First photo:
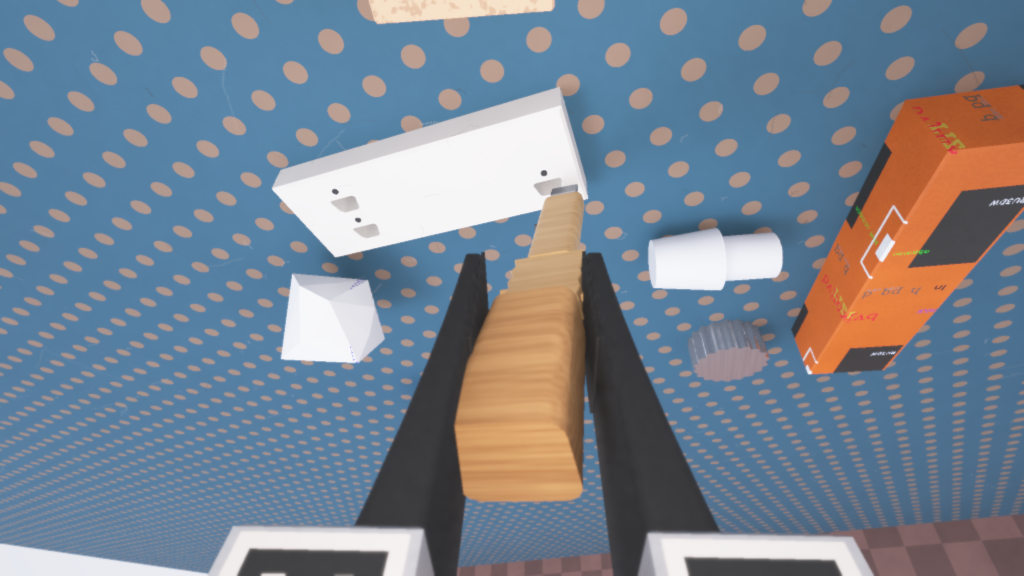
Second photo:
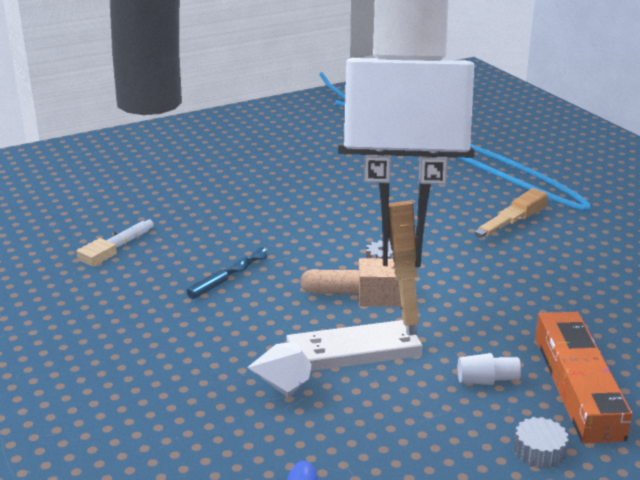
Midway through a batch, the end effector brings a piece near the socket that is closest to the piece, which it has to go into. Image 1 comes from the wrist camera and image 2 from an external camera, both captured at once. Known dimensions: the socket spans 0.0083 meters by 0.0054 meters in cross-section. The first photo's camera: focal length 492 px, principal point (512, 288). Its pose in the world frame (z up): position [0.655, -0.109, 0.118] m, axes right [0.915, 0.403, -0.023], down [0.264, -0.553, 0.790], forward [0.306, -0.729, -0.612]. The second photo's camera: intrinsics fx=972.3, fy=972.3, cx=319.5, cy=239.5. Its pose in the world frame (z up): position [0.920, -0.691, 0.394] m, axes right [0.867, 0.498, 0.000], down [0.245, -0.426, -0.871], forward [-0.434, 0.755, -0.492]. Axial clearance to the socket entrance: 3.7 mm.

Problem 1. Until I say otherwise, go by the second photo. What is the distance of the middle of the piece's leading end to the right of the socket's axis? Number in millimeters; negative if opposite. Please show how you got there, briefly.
Tip at (412, 334), socket at (405, 339)
Gap along the axis ≈ 3.7 mm
Pushed straight in, it lands at (412, 338)
Its miss has a component of 6.7 px right
Scale that way ≈ 1.48 px/mm
Offset = 6.7 / 1.48 = 4.5 mm
Answer: 4.5
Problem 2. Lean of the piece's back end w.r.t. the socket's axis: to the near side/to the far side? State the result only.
far side
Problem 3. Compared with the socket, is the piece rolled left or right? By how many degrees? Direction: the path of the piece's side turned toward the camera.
1° left
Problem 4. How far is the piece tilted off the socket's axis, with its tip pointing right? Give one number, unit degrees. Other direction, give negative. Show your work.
Tip at (412, 334)
50 mm back along its center line: (404, 262)
If it were straight, that would be at (415, 271)
The difference has a component of 11.6 px left
At about 1.52 px/mm, that's 11.6 / 1.52 = 7.6 mm
Its back end leans asin(7.6 / 50) = 9° that way, so its tip points right
Answer: 9
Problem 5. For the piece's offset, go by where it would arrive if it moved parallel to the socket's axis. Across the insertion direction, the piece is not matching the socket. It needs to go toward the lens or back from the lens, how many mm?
Toward the lens, 1.3 mm.
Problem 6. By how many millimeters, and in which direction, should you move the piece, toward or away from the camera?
1.3 mm toward the camera
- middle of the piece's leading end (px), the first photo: (566, 193)
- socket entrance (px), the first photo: (549, 187)
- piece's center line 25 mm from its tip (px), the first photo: (557, 234)
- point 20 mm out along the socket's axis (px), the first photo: (551, 239)
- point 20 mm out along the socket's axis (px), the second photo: (406, 315)
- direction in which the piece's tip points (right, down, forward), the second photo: [0.12, 0.98, 0.17]
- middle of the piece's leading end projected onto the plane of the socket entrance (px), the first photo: (565, 184)
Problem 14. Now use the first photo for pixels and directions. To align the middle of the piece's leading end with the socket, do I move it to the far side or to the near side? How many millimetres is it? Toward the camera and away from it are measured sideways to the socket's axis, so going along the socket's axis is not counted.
0.8 mm to the far side
